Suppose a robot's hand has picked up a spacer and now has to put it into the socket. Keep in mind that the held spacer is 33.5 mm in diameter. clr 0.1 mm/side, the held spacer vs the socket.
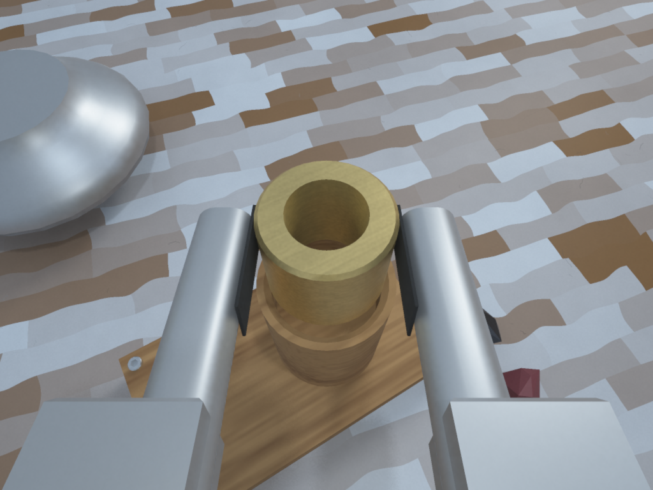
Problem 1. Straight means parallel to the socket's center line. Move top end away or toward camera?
toward
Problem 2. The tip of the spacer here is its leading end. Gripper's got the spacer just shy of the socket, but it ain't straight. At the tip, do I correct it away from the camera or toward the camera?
Away
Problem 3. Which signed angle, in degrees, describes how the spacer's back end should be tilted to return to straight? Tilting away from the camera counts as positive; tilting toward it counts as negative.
-2°
